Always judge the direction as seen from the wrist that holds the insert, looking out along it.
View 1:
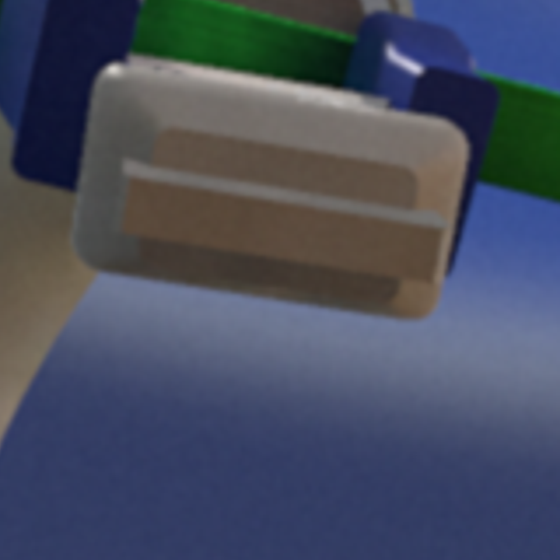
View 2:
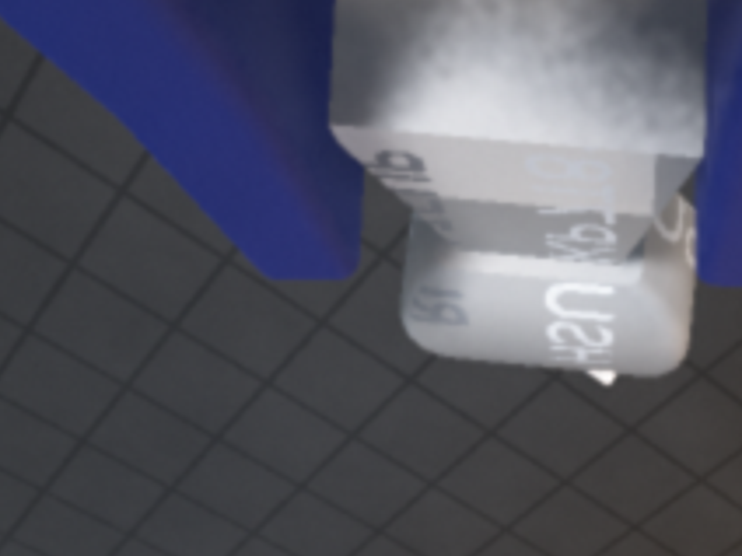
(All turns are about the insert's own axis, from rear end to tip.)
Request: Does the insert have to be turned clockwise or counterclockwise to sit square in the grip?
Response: Counterclockwise
